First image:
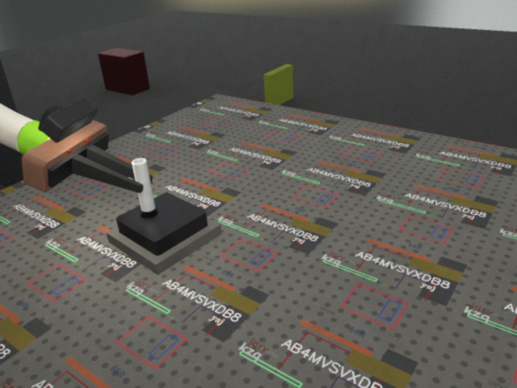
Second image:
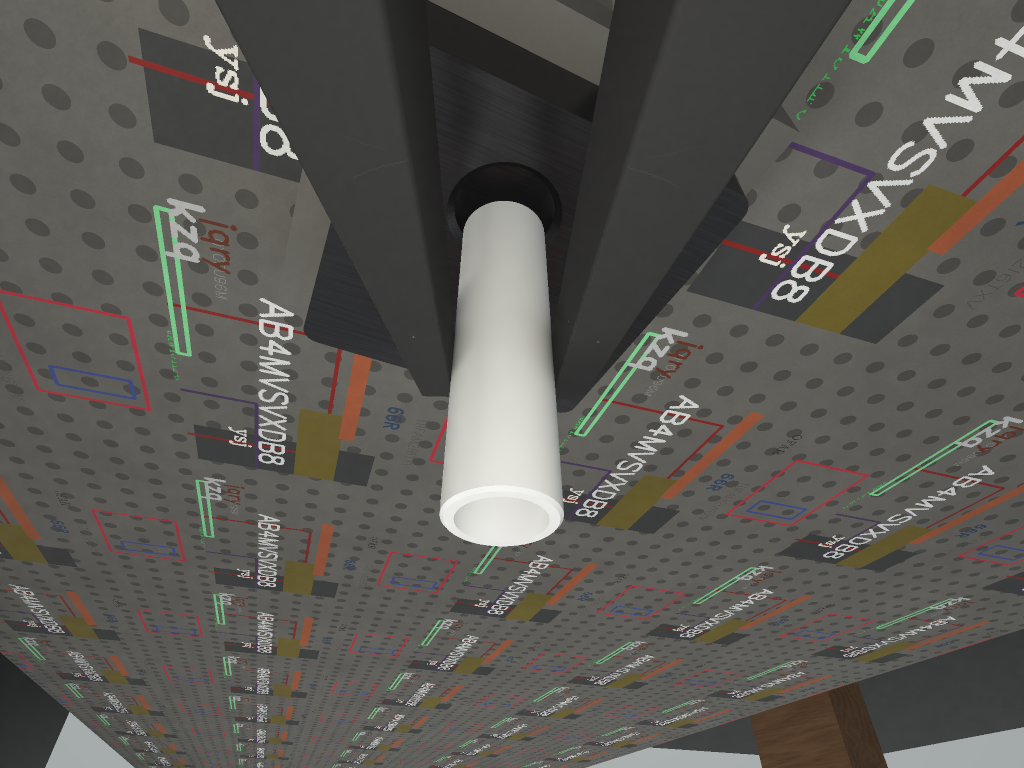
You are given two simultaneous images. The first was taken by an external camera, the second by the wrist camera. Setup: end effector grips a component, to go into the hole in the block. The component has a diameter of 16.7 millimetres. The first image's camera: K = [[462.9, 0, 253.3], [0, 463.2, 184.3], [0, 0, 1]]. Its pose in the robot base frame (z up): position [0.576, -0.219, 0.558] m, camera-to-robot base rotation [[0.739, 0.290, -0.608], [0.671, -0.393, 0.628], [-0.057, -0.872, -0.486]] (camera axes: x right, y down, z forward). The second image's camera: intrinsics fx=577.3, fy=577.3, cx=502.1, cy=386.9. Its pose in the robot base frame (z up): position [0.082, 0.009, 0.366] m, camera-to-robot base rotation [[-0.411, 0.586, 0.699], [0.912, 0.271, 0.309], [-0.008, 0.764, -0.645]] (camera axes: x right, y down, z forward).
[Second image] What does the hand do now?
It's lined up and straight, so slide it straight in.
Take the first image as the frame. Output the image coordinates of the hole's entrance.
(149, 213)
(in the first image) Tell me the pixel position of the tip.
(148, 208)
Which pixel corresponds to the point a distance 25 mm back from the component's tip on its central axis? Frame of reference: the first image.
(144, 190)
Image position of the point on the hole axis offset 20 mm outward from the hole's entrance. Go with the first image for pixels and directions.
(146, 199)
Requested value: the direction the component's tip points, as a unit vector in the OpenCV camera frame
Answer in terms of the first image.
[0.06, 0.87, 0.48]
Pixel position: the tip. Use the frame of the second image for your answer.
(503, 237)
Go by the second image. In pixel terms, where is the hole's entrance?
(504, 216)
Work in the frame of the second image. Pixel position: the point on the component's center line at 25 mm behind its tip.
(503, 321)
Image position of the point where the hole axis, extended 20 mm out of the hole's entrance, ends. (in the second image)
(503, 276)
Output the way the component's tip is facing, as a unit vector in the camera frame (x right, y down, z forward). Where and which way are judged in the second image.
[0.01, -0.76, 0.64]
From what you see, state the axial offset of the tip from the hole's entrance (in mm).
7.2
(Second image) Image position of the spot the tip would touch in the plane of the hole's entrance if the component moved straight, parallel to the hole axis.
(504, 216)
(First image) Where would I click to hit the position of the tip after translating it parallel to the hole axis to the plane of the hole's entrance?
(149, 213)
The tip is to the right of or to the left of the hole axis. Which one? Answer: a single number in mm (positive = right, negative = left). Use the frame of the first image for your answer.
0.0
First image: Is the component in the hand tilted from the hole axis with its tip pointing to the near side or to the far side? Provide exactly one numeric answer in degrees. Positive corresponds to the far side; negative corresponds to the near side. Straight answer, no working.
-0.1
